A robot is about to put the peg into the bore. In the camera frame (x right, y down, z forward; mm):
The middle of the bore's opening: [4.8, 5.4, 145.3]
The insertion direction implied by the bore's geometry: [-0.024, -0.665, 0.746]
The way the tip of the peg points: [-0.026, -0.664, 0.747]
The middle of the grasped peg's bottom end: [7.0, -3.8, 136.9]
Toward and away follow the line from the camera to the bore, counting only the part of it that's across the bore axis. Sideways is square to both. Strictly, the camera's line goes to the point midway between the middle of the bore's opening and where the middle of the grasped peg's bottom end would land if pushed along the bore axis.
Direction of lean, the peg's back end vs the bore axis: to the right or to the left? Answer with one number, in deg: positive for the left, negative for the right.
-0.1
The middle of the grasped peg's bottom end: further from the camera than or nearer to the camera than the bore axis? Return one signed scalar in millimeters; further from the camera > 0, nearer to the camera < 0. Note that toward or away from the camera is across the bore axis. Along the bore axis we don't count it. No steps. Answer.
-12.3
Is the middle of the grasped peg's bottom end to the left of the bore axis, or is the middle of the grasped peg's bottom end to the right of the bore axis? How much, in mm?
right, 3.3 mm
